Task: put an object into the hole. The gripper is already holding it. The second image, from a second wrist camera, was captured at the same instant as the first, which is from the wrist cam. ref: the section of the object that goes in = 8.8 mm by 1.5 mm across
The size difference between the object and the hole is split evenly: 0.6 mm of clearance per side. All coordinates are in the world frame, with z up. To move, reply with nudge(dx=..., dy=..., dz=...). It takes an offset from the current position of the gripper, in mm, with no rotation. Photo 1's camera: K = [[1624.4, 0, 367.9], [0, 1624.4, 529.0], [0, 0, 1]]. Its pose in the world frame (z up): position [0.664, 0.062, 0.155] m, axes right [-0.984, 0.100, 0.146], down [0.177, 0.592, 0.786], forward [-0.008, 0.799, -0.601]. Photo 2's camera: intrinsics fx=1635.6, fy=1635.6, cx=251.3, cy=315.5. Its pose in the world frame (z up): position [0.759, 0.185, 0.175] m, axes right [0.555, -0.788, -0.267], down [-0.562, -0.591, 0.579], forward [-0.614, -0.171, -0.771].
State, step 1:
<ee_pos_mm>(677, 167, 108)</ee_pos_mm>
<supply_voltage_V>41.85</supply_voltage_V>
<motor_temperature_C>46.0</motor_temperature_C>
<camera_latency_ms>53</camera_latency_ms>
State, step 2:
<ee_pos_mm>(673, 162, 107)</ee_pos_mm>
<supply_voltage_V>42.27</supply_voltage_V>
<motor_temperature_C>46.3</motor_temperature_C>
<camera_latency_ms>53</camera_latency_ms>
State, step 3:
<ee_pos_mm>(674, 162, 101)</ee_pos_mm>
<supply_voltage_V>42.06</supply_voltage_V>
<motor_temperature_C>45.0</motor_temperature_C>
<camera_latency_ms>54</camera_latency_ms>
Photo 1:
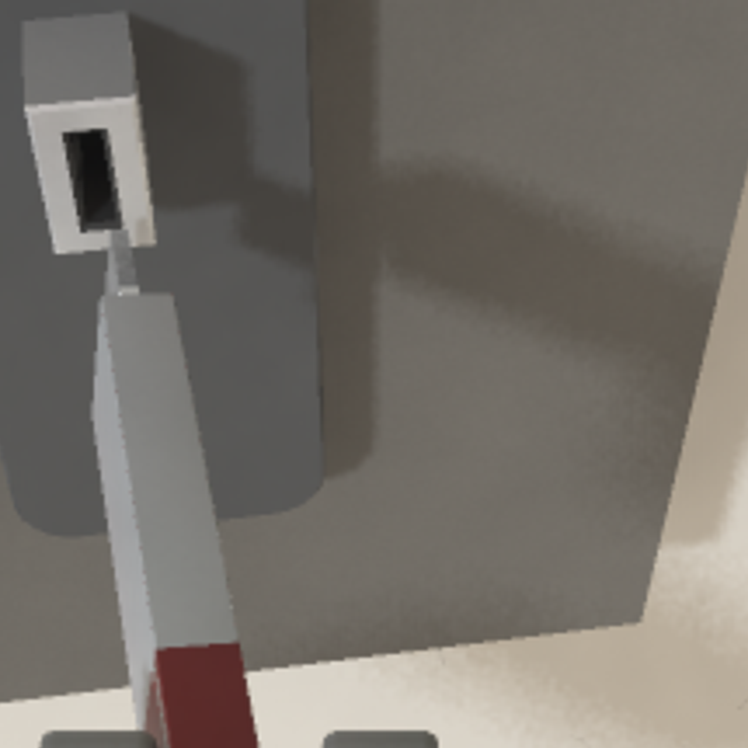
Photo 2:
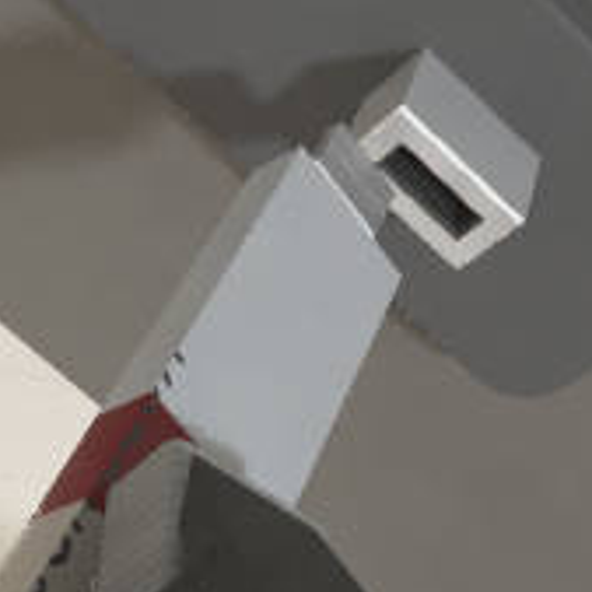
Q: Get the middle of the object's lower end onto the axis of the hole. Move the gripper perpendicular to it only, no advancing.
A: nudge(dx=0, dy=-7, dz=0)
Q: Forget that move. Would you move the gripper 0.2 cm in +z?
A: nudge(dx=0, dy=0, dz=2)
